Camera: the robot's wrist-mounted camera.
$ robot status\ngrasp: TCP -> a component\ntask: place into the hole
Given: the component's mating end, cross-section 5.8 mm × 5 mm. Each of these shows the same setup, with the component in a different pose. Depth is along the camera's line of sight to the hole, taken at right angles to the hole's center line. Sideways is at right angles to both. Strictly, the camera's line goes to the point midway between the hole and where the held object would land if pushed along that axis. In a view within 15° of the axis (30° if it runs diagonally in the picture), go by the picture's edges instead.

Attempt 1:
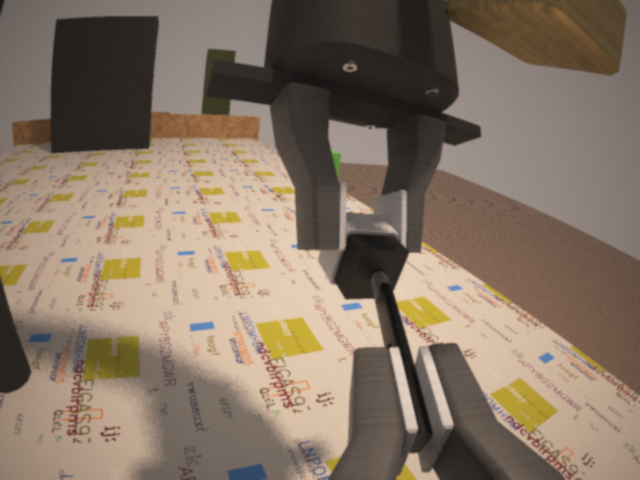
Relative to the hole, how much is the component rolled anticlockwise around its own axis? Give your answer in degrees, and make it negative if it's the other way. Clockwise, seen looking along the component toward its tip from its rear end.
2
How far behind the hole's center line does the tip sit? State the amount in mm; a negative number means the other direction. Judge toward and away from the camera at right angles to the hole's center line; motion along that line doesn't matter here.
0.0

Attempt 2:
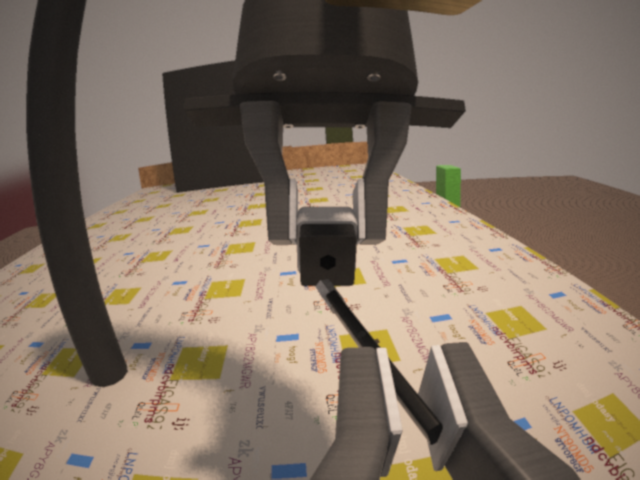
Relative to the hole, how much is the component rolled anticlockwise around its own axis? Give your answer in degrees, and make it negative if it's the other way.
22
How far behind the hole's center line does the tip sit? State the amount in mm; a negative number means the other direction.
3.0
